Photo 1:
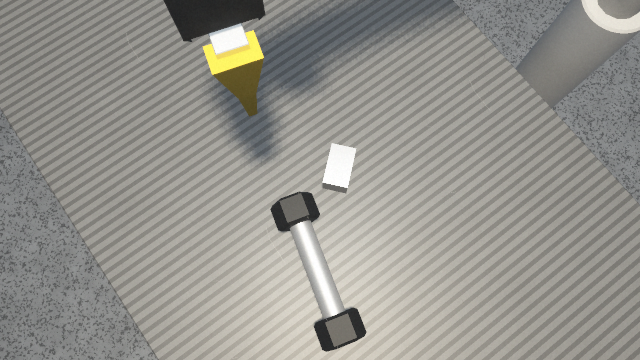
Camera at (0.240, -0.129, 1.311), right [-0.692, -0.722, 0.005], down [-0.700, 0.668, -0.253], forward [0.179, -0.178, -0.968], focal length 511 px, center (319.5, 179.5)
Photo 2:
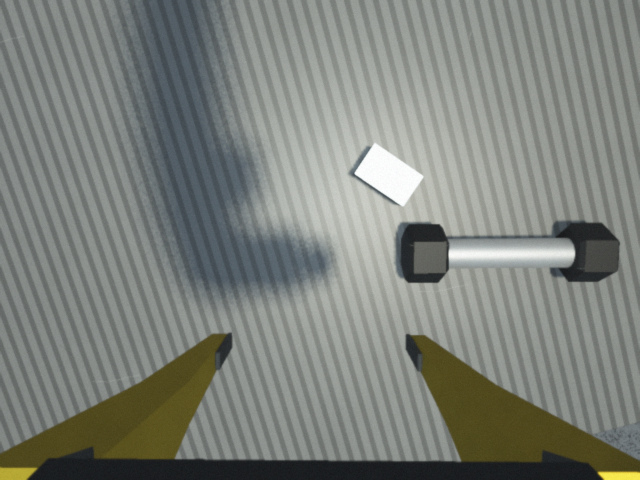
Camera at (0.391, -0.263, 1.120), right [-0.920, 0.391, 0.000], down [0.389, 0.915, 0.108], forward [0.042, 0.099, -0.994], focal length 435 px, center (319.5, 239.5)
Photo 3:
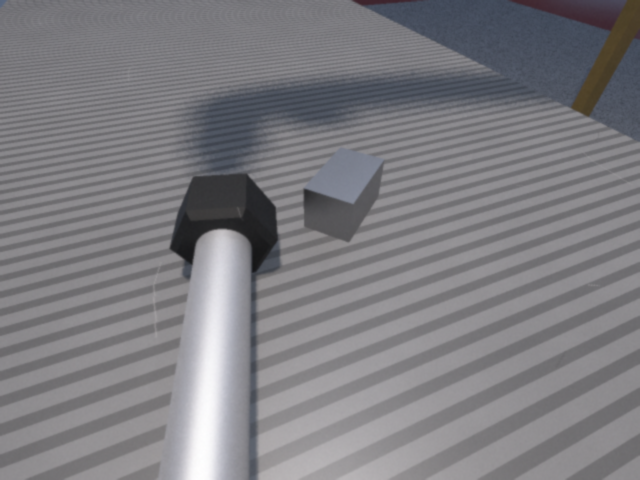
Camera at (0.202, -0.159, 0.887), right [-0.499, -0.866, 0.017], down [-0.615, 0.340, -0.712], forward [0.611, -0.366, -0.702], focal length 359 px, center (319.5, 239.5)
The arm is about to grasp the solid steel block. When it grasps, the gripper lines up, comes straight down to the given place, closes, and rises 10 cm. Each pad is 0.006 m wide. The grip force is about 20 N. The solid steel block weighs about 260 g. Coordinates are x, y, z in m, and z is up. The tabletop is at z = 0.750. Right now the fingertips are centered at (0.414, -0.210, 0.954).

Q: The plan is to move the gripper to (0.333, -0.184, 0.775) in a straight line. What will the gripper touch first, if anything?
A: The dumbbell
